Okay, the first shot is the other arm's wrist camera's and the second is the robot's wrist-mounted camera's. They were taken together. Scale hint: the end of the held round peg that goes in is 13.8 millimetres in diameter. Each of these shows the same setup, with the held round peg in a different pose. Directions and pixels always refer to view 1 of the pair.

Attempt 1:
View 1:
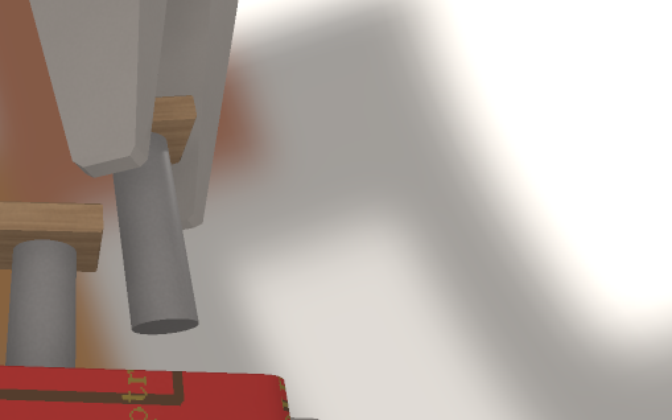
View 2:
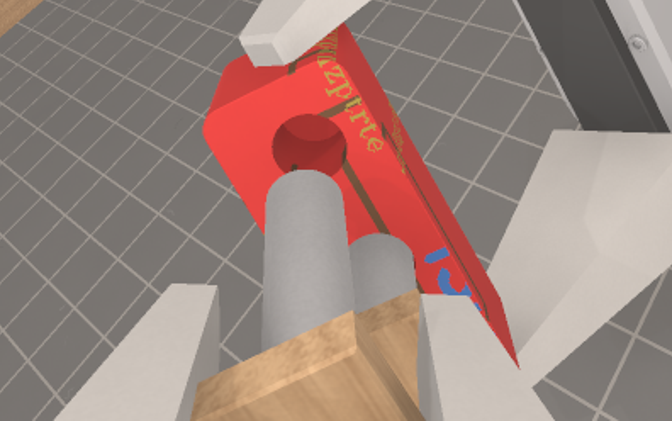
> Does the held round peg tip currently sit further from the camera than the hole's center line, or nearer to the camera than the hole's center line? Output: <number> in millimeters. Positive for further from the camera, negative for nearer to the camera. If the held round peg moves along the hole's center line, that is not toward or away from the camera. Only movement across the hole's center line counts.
+1.6

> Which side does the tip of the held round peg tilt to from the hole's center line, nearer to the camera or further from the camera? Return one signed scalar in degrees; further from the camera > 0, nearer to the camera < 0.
+3.3

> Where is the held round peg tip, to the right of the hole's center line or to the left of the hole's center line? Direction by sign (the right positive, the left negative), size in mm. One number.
-3.7

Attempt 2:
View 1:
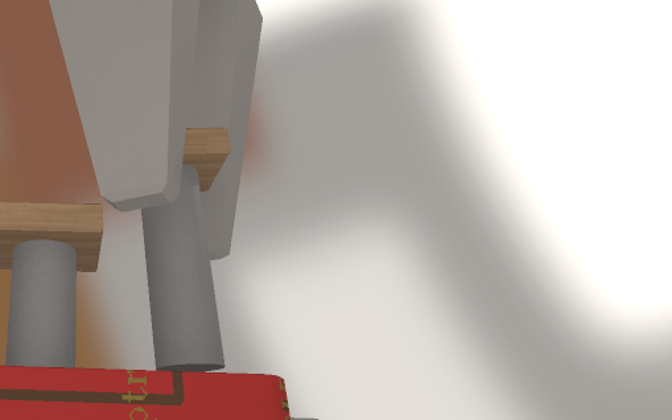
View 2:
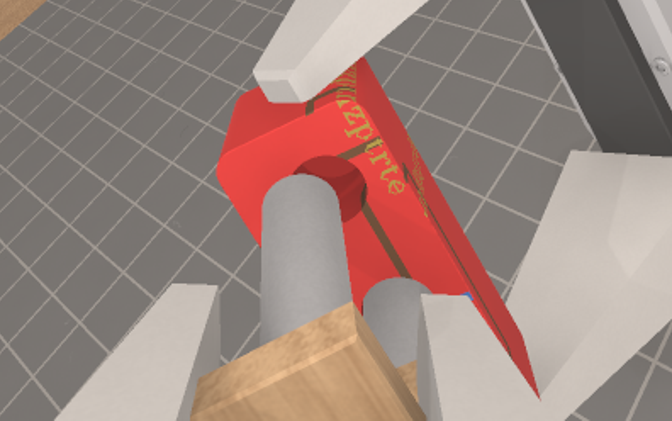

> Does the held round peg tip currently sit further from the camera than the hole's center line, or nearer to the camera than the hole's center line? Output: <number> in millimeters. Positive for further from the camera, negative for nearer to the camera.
+4.8

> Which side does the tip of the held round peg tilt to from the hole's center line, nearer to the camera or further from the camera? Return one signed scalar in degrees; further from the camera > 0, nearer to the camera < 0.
+5.2

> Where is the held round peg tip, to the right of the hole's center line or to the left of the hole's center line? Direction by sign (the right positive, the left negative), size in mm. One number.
+0.6

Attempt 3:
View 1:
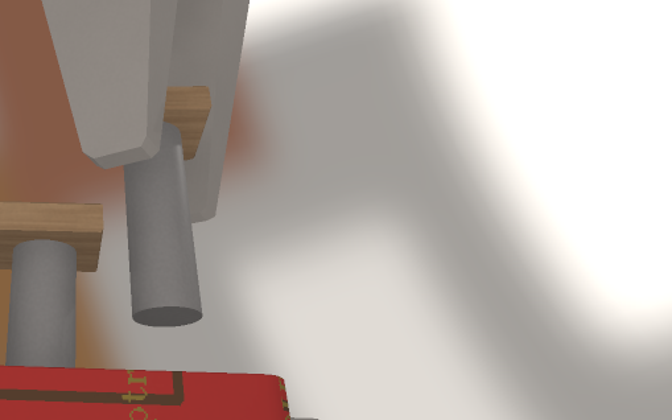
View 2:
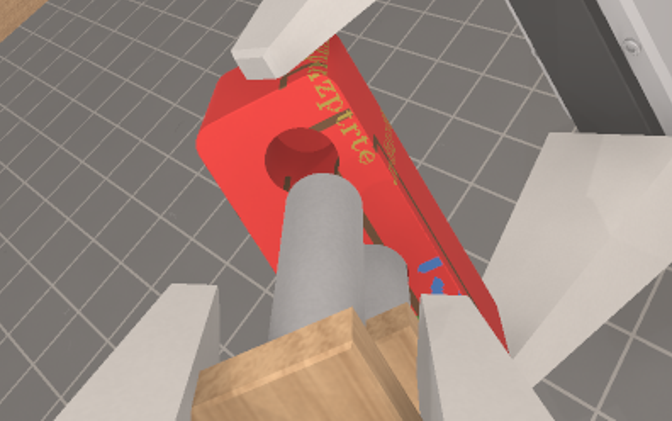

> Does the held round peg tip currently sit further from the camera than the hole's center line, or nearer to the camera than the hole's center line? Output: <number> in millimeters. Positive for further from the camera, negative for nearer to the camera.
-3.9

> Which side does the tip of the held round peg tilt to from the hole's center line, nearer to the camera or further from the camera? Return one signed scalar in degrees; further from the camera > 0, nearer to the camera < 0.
-0.4

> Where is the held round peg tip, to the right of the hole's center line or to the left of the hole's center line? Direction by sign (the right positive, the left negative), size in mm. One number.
-3.1
